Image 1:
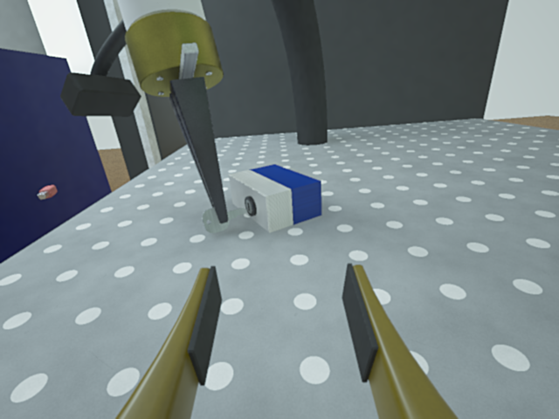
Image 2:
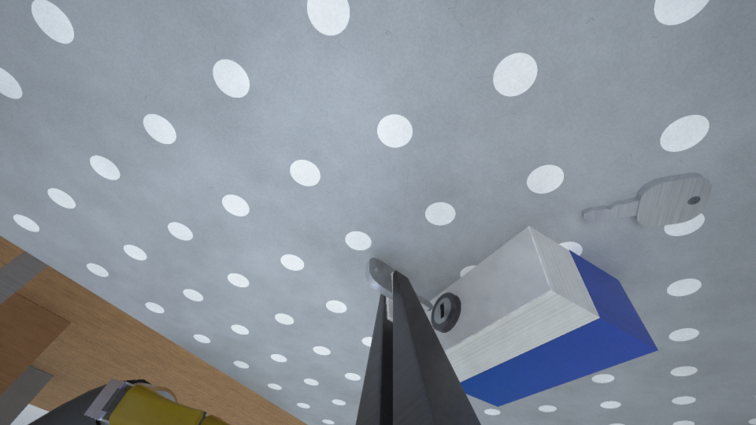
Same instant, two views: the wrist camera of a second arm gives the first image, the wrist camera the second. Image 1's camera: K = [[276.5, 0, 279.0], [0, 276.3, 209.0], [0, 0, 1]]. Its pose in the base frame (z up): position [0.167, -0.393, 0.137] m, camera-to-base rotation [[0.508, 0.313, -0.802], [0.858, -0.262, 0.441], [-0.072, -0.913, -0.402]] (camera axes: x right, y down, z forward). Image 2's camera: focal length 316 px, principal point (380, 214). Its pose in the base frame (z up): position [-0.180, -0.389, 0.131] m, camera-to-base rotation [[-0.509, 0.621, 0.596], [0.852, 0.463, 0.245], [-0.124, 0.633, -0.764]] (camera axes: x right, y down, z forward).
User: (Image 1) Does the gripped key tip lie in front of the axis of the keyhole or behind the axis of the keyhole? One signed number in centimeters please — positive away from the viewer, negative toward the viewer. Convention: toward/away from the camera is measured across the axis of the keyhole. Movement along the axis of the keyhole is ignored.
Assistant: -0.3

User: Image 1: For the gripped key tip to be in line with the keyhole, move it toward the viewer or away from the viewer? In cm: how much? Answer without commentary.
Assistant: 0.3 cm away

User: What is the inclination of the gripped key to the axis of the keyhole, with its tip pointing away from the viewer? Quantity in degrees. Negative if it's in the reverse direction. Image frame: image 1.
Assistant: -6

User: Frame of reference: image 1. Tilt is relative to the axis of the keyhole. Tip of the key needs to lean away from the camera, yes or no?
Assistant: Yes

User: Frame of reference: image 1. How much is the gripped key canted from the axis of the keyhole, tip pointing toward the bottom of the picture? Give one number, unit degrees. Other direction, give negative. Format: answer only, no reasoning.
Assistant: -1

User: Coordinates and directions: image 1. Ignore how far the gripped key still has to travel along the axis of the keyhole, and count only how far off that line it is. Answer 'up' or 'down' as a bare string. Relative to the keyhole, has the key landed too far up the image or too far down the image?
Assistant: down

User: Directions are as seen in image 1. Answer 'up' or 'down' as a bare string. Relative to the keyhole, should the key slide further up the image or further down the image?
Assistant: up

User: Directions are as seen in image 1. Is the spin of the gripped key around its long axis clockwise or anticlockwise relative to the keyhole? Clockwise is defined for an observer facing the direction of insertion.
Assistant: Anticlockwise
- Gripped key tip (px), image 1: (246, 210)
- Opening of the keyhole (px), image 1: (248, 206)
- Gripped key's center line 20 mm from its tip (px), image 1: (226, 216)
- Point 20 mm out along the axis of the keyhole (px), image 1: (229, 212)
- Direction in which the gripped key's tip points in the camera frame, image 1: [0.90, -0.28, 0.35]
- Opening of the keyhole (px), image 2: (442, 310)
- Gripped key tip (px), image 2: (431, 307)
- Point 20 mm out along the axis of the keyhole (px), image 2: (410, 295)
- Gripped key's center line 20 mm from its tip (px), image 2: (402, 289)
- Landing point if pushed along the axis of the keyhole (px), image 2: (438, 310)
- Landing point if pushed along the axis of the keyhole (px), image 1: (250, 209)

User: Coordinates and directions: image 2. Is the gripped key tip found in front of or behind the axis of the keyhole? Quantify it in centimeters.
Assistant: 0.4 cm behind

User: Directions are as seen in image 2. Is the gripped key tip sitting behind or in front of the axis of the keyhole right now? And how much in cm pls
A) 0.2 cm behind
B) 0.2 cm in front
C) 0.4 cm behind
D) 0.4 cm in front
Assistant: C

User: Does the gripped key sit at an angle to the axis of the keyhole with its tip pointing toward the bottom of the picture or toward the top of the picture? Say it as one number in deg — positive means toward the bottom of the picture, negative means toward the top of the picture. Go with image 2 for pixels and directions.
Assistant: 5

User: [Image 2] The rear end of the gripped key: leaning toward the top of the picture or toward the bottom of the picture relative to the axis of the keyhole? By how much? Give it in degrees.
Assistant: 5° up
